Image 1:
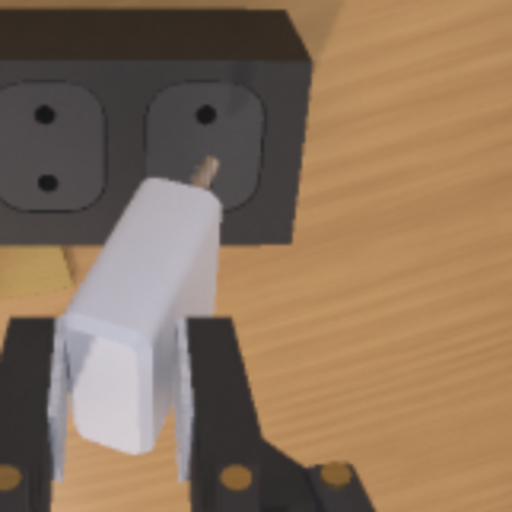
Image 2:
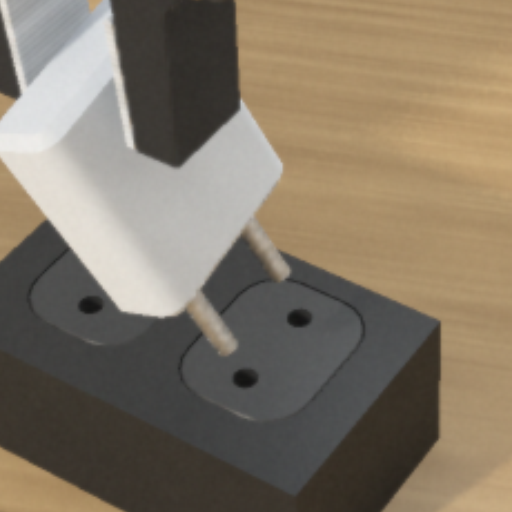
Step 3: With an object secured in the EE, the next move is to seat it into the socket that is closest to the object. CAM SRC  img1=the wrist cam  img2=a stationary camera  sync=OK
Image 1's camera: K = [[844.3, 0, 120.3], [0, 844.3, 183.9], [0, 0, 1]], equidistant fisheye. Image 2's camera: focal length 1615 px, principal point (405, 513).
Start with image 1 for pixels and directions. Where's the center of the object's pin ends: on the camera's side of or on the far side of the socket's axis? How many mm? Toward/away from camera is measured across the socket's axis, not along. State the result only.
Far side, 4 mm

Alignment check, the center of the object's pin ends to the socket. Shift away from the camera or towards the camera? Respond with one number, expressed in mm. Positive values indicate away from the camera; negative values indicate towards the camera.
-4

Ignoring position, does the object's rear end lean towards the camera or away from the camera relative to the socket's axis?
Away

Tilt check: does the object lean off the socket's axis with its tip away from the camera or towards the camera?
Towards

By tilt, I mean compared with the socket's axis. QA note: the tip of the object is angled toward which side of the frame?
Right

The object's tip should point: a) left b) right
a
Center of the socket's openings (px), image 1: (204, 149)
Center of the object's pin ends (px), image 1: (208, 193)
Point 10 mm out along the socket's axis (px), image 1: (207, 170)
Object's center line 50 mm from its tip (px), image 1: (127, 352)
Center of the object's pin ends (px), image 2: (255, 312)
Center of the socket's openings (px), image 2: (272, 347)
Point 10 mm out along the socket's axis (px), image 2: (269, 312)
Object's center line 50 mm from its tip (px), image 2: (114, 112)
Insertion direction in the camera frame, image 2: [0.01, 0.60, 0.80]
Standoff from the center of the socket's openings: 14 mm
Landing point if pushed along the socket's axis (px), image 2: (261, 360)
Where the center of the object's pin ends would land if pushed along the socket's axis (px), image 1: (203, 164)
